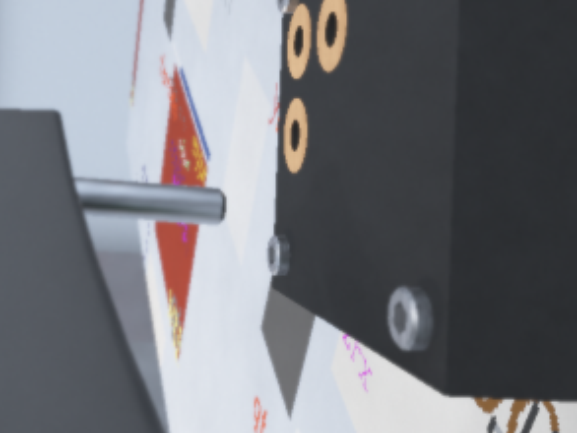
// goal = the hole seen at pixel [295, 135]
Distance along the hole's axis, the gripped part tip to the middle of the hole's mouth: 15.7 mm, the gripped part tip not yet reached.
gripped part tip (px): (223, 207)
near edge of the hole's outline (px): (300, 135)
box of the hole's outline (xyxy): [290, 119, 300, 151]
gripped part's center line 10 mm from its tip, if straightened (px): (129, 203)
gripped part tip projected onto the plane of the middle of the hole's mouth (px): (371, 213)
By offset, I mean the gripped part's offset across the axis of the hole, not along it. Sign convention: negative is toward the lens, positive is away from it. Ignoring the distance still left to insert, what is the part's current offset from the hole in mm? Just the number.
-27.4
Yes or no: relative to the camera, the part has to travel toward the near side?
No
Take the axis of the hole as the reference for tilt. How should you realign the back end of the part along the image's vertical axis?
Tilt it down
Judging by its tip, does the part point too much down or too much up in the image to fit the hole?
down
